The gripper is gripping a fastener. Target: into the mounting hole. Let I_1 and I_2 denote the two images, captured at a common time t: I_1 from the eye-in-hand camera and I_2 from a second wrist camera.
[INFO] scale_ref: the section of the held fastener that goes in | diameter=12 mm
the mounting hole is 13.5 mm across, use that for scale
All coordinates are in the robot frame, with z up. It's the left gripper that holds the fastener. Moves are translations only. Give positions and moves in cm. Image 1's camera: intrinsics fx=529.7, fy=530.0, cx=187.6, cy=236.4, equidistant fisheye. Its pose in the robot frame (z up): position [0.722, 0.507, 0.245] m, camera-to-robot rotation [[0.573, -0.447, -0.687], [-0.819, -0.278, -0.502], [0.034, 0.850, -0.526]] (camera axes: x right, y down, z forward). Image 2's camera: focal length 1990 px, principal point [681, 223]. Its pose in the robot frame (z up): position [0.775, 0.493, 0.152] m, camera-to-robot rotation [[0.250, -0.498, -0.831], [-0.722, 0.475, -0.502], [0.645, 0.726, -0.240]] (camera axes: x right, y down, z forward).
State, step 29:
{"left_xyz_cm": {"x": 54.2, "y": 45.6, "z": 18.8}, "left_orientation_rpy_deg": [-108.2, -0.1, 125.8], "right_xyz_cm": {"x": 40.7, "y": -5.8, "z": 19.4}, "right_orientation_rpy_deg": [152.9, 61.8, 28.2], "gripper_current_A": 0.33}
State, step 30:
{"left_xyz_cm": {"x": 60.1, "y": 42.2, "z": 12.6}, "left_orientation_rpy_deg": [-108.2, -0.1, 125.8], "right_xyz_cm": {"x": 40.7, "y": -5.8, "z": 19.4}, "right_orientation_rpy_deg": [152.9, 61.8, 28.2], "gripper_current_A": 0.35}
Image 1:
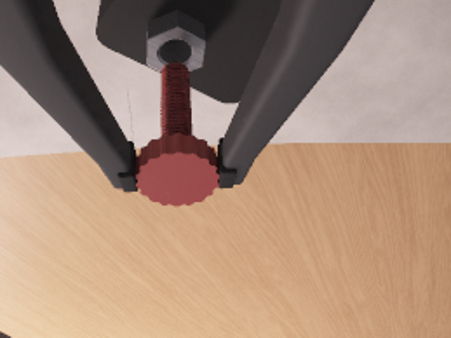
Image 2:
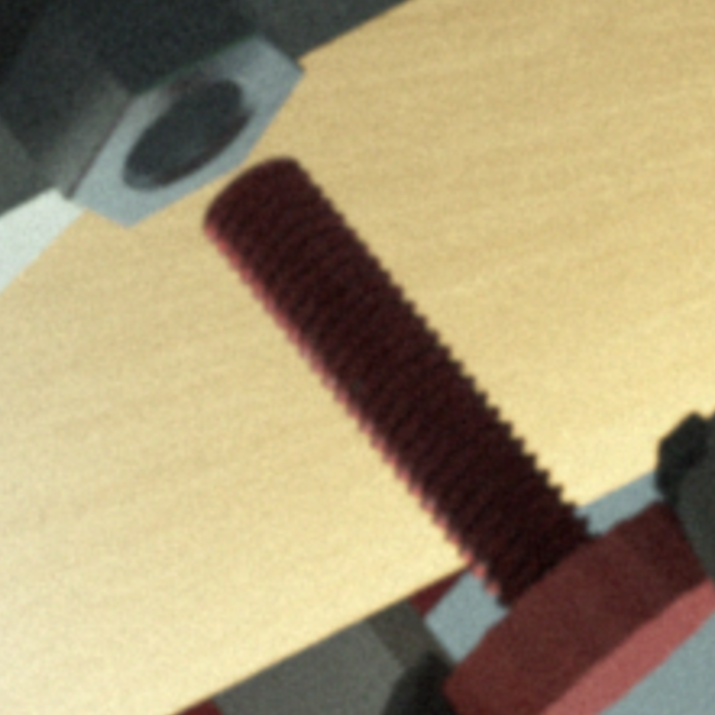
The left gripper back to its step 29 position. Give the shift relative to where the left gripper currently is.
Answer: {"x": -5.9, "y": 3.4, "z": 6.2}

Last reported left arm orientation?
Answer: [-108.2, -0.1, 125.8]

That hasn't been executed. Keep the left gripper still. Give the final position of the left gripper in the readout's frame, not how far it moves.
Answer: {"x": 60.1, "y": 42.2, "z": 12.6}
